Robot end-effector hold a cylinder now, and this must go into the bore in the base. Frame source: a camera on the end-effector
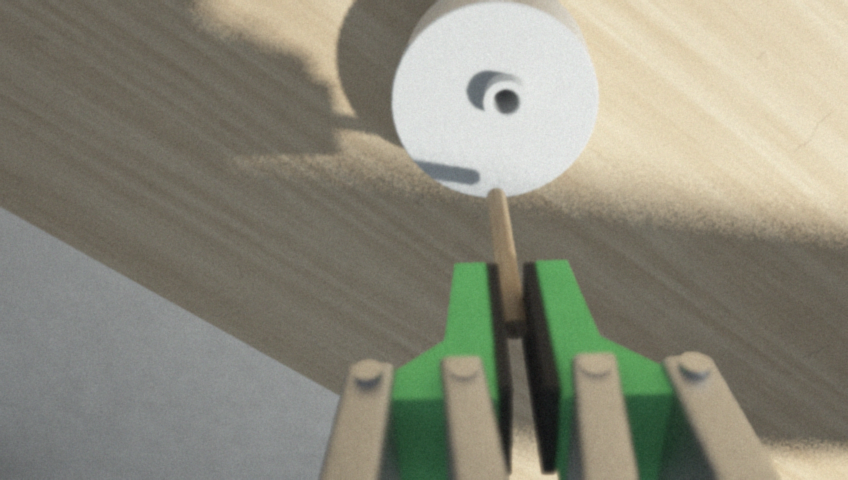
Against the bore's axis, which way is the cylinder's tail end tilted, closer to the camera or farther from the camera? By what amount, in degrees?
closer, 1°
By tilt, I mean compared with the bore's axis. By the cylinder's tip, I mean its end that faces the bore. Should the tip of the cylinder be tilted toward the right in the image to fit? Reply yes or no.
yes
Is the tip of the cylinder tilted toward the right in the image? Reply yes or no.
no
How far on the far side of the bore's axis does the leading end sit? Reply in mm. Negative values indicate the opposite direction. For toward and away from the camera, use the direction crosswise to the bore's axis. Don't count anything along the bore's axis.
+24.8
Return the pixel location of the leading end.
(496,196)
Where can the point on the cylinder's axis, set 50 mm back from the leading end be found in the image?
(512,311)
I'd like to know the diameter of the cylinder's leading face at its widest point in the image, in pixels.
19 px
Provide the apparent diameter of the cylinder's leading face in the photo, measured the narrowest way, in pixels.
16 px
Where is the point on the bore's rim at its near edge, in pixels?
(505,89)
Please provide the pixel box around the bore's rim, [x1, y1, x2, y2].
[492, 89, 518, 114]
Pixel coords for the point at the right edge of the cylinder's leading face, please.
(505,195)
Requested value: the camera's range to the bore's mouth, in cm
17.0 cm
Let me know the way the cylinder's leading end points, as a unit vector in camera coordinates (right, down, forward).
[0.03, -0.52, 0.85]
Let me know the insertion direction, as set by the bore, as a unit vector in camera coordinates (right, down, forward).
[0.11, -0.54, 0.84]
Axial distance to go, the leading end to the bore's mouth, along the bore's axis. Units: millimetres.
3.2 mm
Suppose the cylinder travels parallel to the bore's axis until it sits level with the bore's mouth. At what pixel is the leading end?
(496,190)
